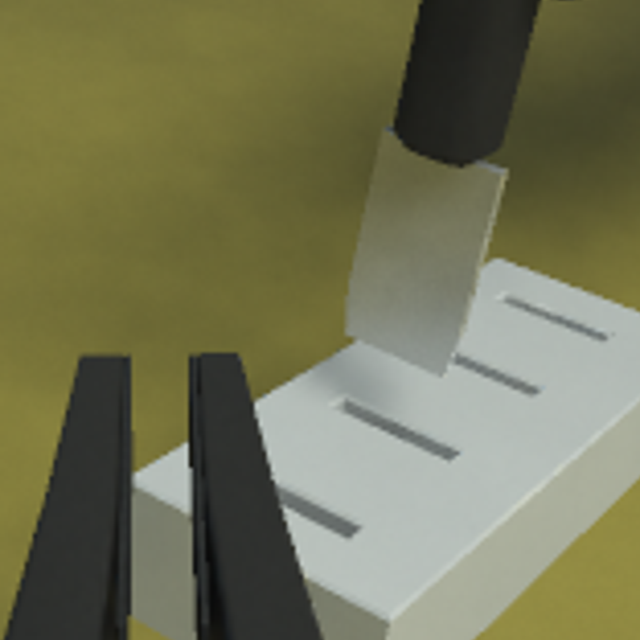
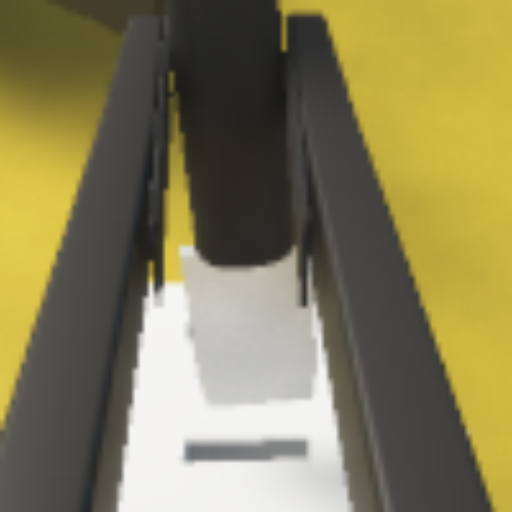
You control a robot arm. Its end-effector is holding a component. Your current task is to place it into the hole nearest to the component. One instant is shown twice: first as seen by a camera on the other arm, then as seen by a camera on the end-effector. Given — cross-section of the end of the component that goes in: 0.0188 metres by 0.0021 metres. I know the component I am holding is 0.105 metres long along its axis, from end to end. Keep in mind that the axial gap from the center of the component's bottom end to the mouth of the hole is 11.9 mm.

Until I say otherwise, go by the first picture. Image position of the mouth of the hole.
[395, 426]

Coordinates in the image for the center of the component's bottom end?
[394, 354]

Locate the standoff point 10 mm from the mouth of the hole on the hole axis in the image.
[407, 370]

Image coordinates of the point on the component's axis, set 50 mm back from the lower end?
[472, 34]

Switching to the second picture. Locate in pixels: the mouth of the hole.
[248, 449]

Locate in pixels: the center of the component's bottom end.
[260, 401]

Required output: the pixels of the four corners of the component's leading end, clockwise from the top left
[208, 403], [312, 394], [312, 398], [208, 408]

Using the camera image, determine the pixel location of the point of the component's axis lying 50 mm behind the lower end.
[236, 152]

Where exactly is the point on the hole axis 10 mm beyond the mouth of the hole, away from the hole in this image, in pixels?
[246, 411]

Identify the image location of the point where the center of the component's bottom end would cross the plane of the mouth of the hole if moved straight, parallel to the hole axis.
[262, 445]

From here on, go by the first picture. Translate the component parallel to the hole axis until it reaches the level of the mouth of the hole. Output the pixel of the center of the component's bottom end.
[380, 421]

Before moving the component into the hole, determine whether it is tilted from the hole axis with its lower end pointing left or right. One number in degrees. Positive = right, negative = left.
-1.4

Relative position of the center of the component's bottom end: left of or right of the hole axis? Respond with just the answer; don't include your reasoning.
Left

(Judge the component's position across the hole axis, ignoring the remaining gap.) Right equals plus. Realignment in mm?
2 mm

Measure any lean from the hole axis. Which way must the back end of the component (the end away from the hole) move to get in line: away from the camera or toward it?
Away from the camera

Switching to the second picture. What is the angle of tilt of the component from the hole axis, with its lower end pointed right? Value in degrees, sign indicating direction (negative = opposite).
2.2
